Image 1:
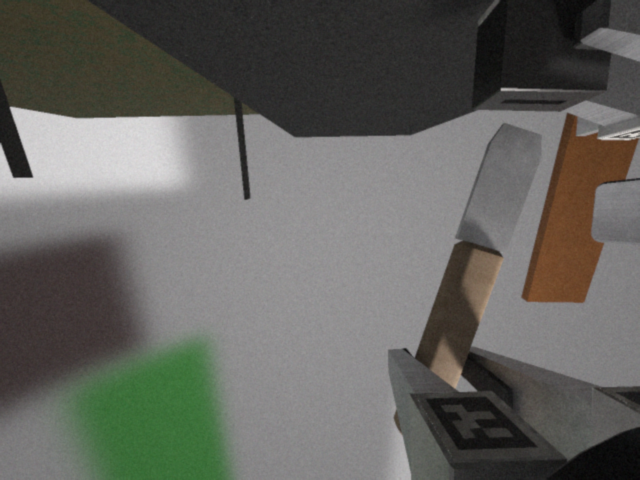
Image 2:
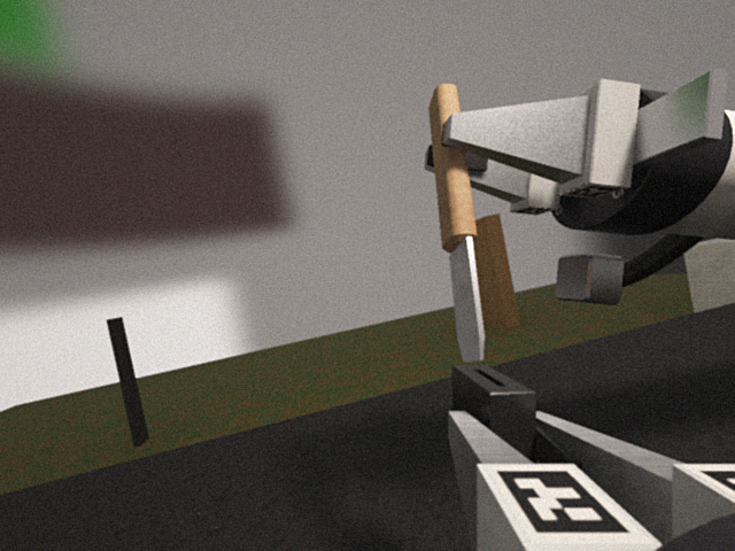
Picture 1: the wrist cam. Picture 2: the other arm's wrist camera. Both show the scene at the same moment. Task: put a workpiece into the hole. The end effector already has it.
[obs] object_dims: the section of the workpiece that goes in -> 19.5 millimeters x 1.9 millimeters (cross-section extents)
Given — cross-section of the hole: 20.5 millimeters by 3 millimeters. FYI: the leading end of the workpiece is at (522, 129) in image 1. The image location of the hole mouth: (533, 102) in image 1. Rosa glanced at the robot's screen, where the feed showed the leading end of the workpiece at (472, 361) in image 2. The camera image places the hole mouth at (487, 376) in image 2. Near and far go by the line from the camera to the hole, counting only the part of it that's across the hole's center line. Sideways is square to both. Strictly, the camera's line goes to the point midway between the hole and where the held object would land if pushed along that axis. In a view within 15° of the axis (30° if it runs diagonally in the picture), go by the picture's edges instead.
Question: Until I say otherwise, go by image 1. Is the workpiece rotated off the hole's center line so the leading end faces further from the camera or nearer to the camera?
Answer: further

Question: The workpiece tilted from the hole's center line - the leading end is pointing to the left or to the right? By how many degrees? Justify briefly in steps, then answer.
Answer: Leading end at (522, 129)
50 mm back along its center line: (475, 259)
If it were straight, that would be at (509, 264)
The difference has a component of 32.9 px to the left
At about 3.15 px/mm, that's 32.9 / 3.15 = 10.4 mm
Its back end leans asin(10.4 / 50) = 12° that way, so its leading end points to the right
Answer: right, 12°

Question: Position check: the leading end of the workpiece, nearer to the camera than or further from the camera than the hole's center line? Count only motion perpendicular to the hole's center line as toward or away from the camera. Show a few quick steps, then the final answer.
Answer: Image 1: leading end at (522, 129), hole at (533, 102)
Image 2: leading end at (472, 361), hole at (487, 376)
Let g be the gap along the axis, d the offset away from image 1's camera, and s the offset to the right in image 1
s ≈ -2.3 mm
In image 1 it looks 8.3 mm out along the axis: 0.94 g + 0.33 d = 8.3
In image 2 it looks 4.8 mm out along the axis: 0.96 g - 0.25 d - 0.12 s = 4.8
Solving: g = 6.5 mm, d = 6.7 mm
Answer: further
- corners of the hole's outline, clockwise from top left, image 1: (499, 103), (505, 99), (567, 100), (559, 104)
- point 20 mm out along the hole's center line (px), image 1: (527, 163)
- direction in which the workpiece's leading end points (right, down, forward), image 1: [0.29, -0.95, -0.09]
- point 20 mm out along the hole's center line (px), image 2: (487, 322)
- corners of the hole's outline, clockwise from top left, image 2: (471, 369), (478, 368), (506, 385), (498, 386)
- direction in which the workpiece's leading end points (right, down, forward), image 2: [0.02, 0.95, -0.30]
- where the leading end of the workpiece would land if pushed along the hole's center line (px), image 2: (472, 379)
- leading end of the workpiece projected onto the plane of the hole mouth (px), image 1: (524, 110)
